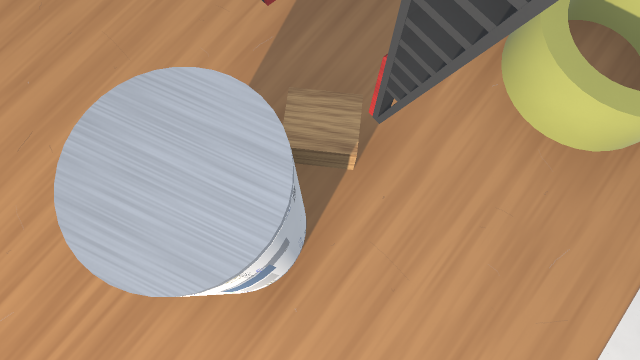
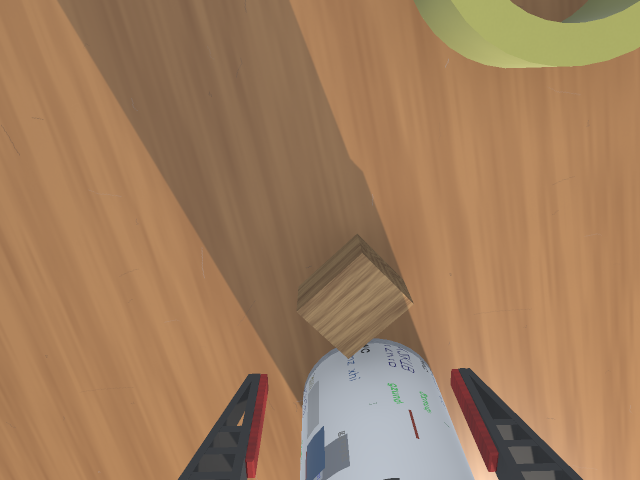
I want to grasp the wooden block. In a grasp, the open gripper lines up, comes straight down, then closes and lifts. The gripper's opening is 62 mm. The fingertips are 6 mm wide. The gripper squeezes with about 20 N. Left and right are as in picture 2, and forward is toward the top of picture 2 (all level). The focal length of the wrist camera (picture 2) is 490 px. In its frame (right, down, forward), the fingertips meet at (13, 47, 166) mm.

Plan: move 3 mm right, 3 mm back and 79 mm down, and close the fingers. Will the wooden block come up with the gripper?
Yes

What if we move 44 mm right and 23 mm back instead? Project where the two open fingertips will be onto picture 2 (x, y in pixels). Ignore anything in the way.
(394, 435) and (568, 430)
